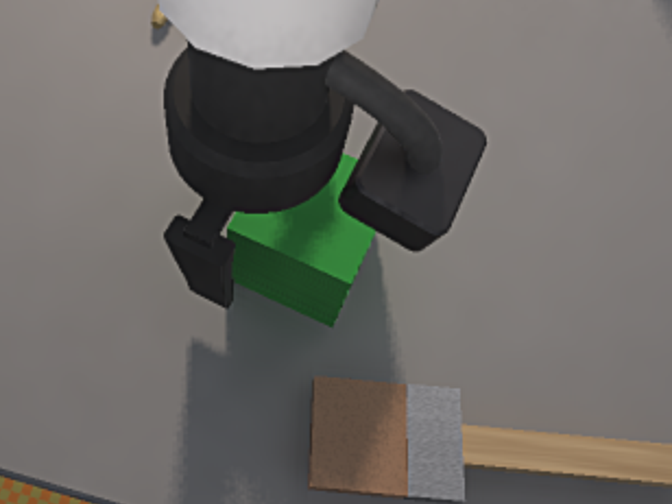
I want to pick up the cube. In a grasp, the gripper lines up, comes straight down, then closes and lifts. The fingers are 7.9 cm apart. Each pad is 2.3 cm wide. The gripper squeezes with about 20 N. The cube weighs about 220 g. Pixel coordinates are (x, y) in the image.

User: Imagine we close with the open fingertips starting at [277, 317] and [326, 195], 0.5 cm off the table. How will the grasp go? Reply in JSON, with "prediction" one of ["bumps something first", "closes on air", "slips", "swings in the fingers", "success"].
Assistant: {"prediction": "success"}
